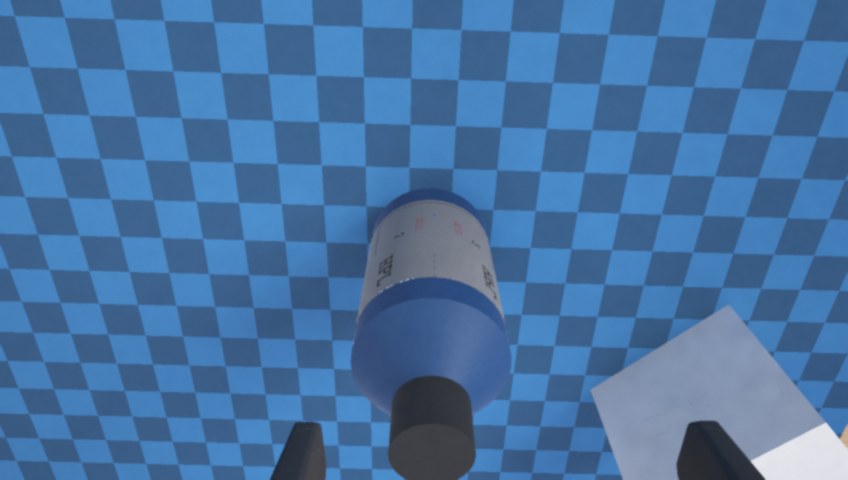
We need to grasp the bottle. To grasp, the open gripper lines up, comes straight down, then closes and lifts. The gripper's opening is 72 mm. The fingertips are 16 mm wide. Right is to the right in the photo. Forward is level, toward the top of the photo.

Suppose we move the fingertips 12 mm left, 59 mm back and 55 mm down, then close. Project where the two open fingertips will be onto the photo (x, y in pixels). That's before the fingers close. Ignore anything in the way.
[329, 439] and [542, 439]

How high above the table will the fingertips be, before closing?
134 mm

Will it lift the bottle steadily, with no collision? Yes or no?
Yes
